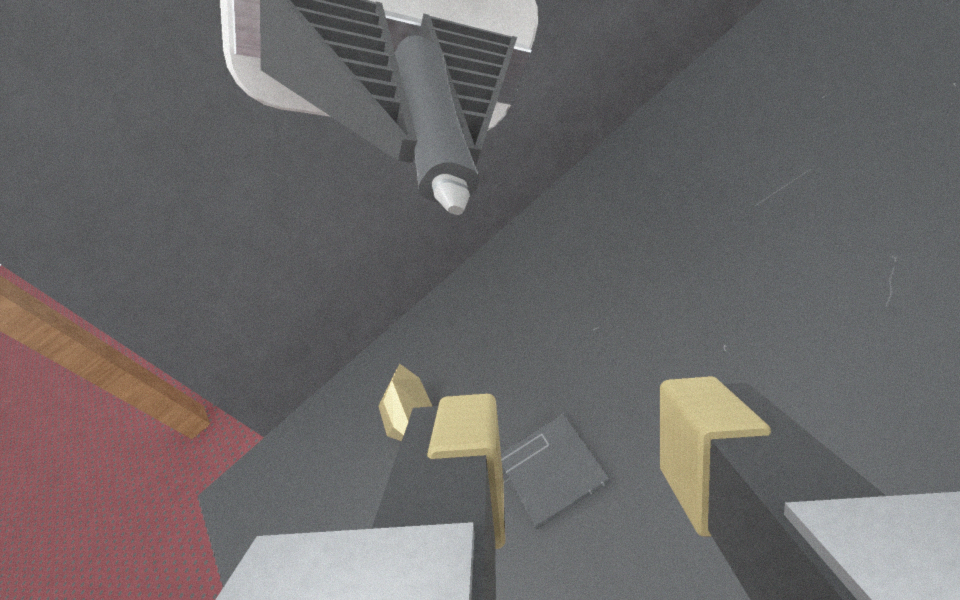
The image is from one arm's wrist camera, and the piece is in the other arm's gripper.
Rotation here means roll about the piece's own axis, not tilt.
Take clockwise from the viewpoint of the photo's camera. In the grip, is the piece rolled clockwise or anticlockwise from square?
Clockwise

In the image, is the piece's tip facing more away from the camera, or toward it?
Toward

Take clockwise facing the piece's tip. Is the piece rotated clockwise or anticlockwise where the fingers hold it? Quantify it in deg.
Clockwise, 15°

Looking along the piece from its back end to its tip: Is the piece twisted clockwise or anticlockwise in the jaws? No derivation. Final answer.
Anticlockwise
